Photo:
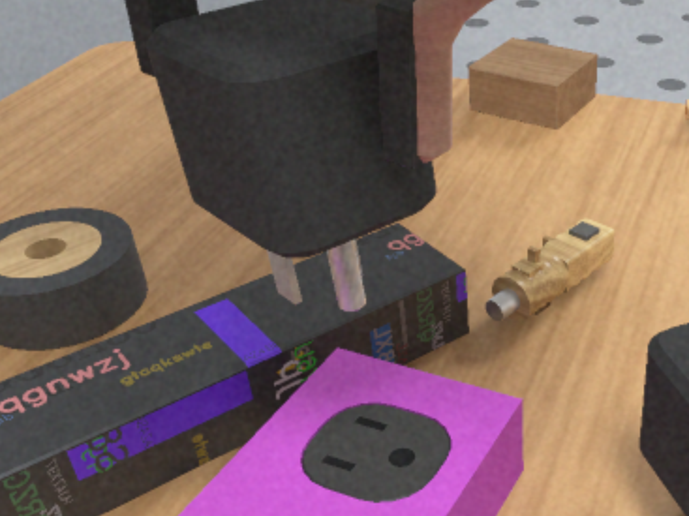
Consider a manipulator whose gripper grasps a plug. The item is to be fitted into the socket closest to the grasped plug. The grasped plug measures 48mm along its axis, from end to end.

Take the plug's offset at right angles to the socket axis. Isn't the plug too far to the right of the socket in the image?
No

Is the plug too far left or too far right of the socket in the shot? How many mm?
Left, 3.3 mm

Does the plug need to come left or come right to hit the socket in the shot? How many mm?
Right, 3.3 mm

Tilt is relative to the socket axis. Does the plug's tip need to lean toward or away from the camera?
It needs to lean away from the camera.

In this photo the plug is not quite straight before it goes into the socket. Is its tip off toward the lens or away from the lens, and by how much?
Toward the lens, 5°

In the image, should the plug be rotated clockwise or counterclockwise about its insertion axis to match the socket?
counterclockwise

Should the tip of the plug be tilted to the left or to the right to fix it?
The tip should be tilted to the left.
